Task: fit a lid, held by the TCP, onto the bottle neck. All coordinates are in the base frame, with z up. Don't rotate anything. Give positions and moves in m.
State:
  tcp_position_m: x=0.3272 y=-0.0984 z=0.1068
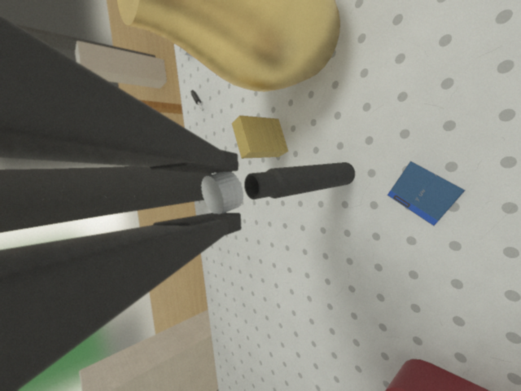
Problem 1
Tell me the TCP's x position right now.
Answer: 0.3272 m

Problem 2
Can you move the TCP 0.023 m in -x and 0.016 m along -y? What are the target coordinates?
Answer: x=0.3042 y=-0.1144 z=0.1068

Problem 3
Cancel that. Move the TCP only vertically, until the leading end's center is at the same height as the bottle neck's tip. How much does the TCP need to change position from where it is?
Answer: x=0.0000 y=0.0000 z=-0.0132
